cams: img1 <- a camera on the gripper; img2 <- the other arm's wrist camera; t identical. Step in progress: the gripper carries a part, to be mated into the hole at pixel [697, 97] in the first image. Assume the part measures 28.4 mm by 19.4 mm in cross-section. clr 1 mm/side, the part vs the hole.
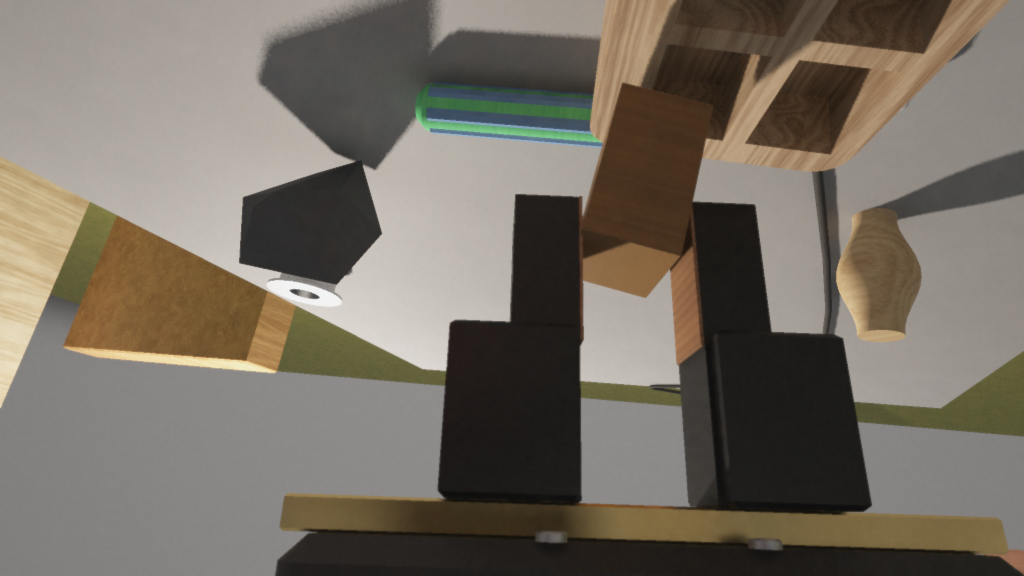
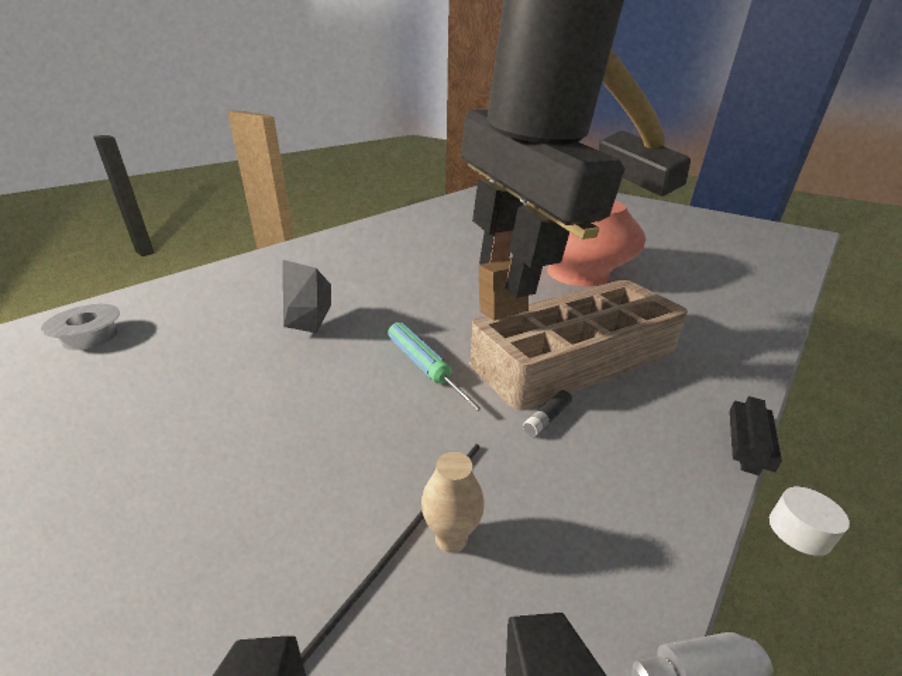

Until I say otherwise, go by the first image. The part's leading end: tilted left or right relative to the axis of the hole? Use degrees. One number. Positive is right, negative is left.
8

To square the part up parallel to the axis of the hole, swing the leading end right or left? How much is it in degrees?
Left, 8°

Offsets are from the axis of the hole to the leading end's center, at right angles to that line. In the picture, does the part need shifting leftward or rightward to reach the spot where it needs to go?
It needs shifting rightward.

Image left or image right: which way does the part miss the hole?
Image left

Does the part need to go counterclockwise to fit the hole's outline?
Yes

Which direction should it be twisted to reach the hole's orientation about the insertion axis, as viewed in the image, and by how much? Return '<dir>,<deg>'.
counterclockwise,2

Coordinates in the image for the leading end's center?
(651, 130)

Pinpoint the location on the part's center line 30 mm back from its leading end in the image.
(622, 246)

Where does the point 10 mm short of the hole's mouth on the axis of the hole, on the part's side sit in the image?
(695, 134)

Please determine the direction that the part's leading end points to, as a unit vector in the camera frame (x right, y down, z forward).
[0.28, -0.91, 0.29]

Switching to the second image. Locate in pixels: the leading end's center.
(503, 311)

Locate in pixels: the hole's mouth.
(514, 326)

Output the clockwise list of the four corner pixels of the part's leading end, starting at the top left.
(479, 311), (512, 302), (528, 311), (494, 320)

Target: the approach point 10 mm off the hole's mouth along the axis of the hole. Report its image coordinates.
(515, 314)

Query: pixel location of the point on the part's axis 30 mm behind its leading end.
(503, 271)

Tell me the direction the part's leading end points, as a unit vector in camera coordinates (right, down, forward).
[0.07, 0.90, 0.43]

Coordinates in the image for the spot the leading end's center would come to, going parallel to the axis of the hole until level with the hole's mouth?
(502, 321)

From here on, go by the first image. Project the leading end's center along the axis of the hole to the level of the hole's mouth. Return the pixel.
(653, 100)

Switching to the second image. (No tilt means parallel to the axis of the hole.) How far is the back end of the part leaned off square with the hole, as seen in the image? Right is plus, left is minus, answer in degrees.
-6°

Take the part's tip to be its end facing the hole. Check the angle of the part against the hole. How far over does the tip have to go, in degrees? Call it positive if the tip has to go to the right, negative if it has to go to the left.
-6°

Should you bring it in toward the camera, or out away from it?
In toward the camera

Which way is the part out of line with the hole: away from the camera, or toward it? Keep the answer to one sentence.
It is out of line away from the camera.
